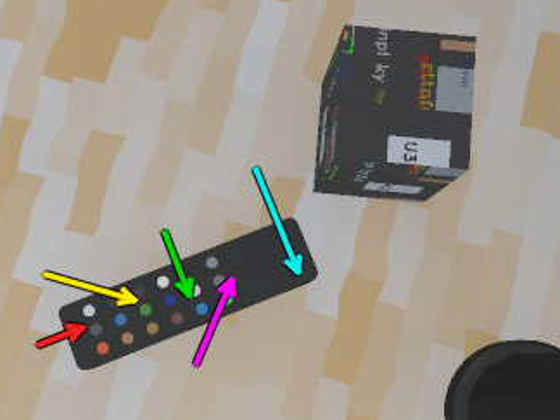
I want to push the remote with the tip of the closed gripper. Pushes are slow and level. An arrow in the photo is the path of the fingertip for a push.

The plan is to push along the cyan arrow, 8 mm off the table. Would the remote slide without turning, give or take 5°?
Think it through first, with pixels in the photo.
The push goes from (255, 169) to (298, 271).
In the photo, it goes mostly down.
The center of mass is at (189, 293).
The push's line passes right of the center of mass.
Pushing down, right of the center of mass, turns it clockwise.
Answer: No
